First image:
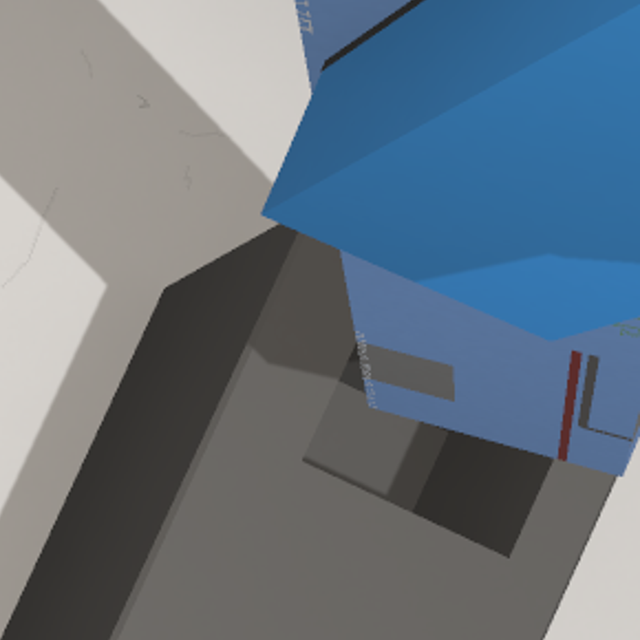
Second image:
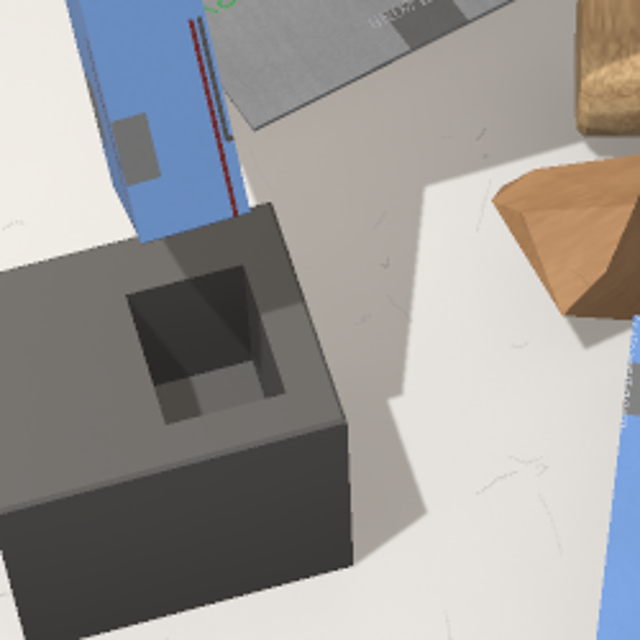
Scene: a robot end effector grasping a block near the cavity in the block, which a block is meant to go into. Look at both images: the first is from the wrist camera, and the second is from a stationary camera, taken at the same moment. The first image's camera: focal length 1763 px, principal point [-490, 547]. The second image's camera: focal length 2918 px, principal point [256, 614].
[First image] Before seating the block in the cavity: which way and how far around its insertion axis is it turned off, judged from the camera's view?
counterclockwise 2°
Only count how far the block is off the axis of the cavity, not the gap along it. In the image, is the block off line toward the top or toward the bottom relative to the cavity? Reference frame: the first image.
Toward the top
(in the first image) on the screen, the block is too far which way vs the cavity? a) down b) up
b
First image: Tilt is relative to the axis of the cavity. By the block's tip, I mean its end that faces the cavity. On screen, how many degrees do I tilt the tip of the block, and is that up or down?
17°, up
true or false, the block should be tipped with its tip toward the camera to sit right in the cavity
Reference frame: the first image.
true
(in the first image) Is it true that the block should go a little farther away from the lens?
Yes
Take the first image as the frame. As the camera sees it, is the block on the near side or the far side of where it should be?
the near side
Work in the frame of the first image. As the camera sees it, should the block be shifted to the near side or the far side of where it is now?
the far side
